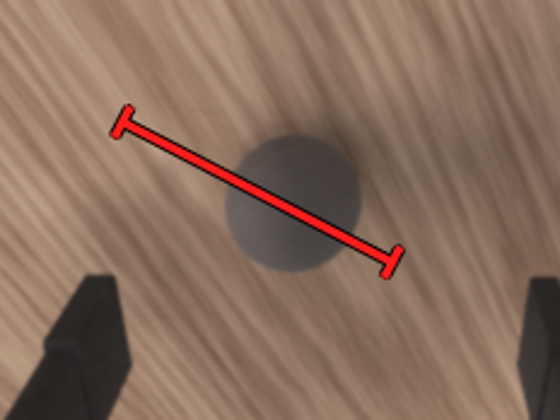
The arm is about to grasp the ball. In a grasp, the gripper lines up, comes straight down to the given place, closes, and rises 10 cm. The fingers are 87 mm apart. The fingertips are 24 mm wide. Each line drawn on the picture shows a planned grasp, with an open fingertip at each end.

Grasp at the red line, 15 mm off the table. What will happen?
It's held firmly, and lifts cleanly.
